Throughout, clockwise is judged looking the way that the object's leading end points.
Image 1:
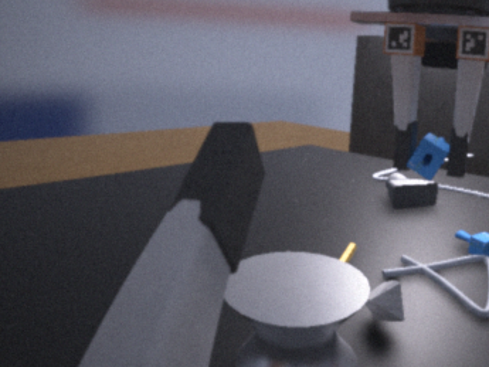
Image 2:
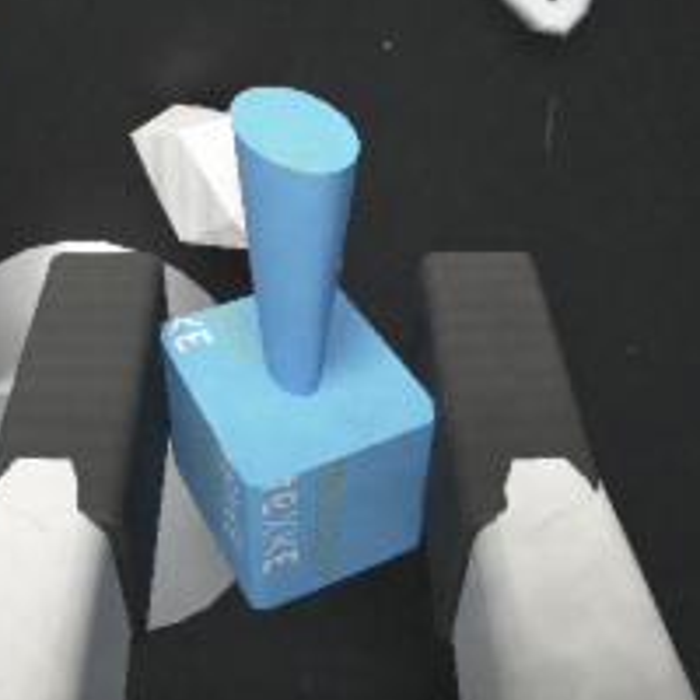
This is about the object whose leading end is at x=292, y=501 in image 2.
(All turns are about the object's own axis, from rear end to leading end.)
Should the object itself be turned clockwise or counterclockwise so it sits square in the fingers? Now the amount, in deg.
26° clockwise

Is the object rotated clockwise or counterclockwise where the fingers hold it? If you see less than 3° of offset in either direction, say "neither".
counterclockwise
